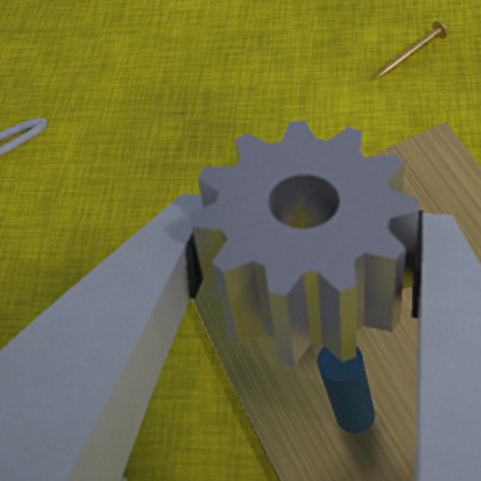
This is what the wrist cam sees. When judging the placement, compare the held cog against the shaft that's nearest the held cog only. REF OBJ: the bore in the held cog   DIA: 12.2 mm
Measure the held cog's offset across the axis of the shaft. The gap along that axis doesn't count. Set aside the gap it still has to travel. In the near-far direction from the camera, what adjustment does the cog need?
Move it farther from the camera.
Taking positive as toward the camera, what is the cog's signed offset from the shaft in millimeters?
+4.6 mm
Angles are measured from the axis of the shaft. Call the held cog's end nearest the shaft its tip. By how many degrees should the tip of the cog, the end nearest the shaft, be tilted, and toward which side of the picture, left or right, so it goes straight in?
6° to the right
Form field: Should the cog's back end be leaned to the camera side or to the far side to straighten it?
The back end should be leaned 4° to the camera side.
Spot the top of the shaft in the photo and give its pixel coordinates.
(339, 360)
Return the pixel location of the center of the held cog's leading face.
(309, 277)
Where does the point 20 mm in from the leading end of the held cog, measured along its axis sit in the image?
(304, 210)
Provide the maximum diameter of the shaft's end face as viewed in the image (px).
46 px
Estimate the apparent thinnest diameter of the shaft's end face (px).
41 px
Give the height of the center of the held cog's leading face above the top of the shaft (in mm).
50.0 mm
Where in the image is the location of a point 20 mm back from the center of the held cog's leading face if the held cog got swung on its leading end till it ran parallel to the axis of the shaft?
(293, 219)
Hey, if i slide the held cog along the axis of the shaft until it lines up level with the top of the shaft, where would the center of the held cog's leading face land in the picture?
(338, 378)
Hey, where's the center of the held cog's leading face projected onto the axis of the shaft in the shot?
(312, 255)
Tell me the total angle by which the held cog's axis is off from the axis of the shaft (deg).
8°
